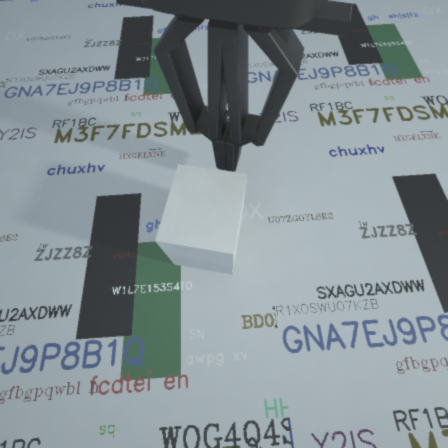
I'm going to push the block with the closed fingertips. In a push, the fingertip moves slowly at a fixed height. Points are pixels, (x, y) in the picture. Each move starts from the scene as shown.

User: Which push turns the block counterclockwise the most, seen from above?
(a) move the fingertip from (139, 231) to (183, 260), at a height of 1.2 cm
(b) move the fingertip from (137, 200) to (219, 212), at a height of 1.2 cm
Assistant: (a)
